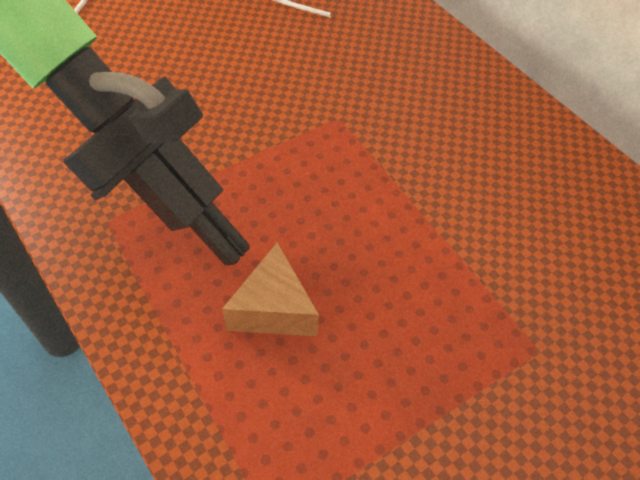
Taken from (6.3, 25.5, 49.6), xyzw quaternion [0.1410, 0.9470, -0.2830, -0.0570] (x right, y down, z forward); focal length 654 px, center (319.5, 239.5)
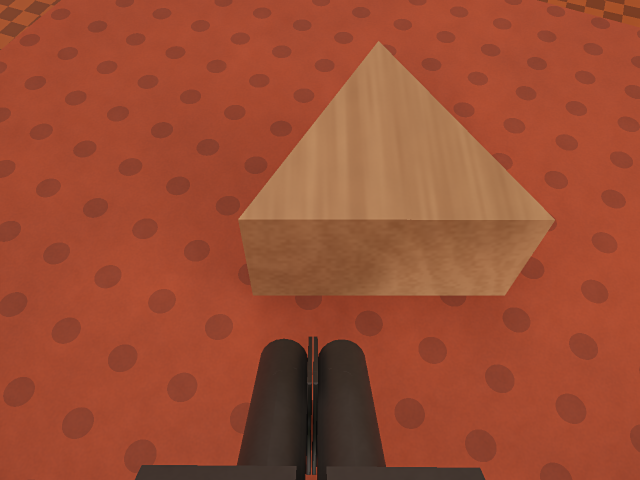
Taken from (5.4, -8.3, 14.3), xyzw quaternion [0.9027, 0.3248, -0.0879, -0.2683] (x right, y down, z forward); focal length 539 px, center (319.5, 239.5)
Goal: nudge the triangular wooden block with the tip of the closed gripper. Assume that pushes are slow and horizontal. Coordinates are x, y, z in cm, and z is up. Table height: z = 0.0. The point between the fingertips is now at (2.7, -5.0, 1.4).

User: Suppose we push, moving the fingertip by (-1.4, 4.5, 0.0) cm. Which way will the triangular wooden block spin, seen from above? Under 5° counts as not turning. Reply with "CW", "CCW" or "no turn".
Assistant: no turn
